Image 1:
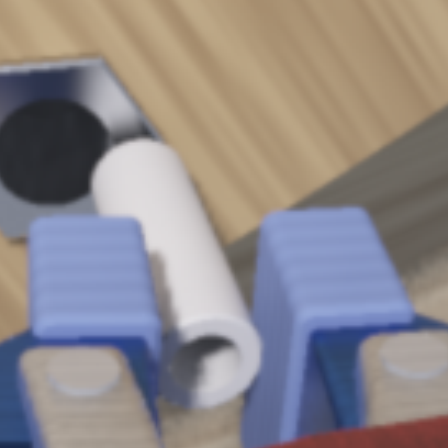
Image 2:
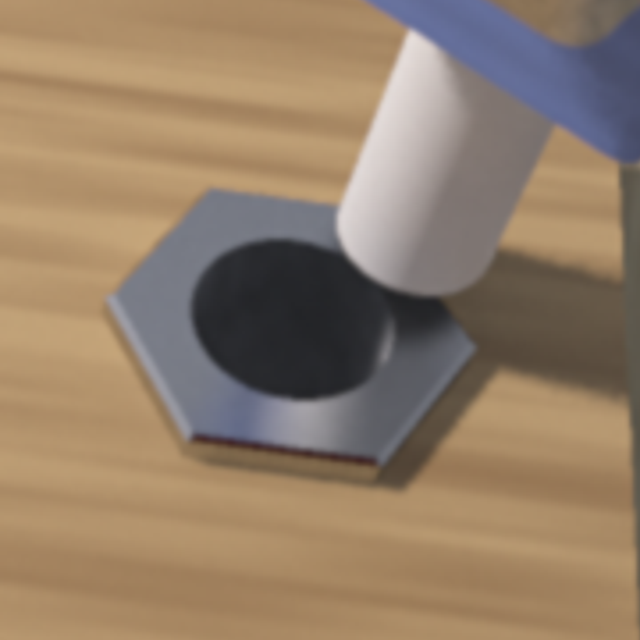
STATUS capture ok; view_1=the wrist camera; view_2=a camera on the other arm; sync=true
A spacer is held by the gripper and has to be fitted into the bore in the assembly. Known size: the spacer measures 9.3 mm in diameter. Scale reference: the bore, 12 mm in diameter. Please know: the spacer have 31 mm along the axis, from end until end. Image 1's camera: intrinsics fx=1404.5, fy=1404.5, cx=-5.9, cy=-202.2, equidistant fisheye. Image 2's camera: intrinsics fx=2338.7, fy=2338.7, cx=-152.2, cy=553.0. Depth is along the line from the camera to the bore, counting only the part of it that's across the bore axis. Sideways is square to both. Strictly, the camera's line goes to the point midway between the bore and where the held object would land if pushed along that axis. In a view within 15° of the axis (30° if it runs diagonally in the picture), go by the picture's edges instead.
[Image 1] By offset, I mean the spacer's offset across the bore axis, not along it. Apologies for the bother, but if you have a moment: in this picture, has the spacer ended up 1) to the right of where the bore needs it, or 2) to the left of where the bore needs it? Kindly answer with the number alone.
1
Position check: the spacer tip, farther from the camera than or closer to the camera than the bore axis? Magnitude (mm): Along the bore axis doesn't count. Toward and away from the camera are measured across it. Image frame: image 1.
farther, 3 mm
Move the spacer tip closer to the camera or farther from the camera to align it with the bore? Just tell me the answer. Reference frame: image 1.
closer
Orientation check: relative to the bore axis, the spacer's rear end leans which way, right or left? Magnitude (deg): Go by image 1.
right, 4°
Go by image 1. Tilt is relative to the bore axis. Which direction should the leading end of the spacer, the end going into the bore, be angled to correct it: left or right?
right
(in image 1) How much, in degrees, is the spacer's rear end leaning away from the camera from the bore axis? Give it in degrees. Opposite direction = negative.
1
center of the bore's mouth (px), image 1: (52, 153)
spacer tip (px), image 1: (139, 182)
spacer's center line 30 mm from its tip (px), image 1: (204, 358)
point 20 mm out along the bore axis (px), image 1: (60, 259)
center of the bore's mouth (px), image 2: (291, 318)
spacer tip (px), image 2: (414, 235)
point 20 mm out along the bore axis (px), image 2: (370, 83)
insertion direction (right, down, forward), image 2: [-0.04, 0.52, 0.85]
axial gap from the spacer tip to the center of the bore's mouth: 2 mm
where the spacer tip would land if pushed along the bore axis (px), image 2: (405, 258)
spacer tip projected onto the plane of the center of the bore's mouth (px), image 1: (137, 172)
